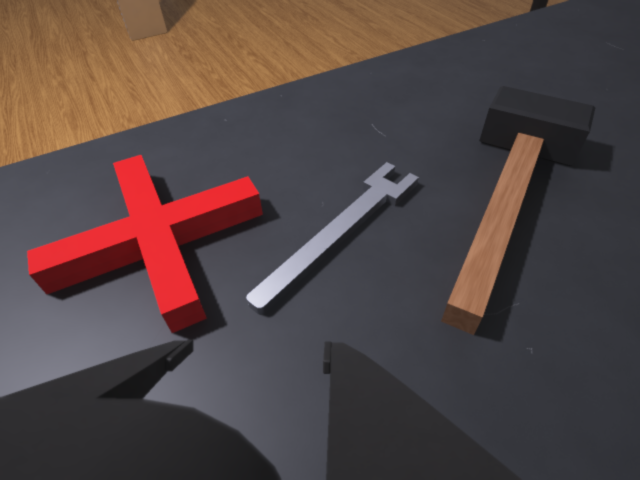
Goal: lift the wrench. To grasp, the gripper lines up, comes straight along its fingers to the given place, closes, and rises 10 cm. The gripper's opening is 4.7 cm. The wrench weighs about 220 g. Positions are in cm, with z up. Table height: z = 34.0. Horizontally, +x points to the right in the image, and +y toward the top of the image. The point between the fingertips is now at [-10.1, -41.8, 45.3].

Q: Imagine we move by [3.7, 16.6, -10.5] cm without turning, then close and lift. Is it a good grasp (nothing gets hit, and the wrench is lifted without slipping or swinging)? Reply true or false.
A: false
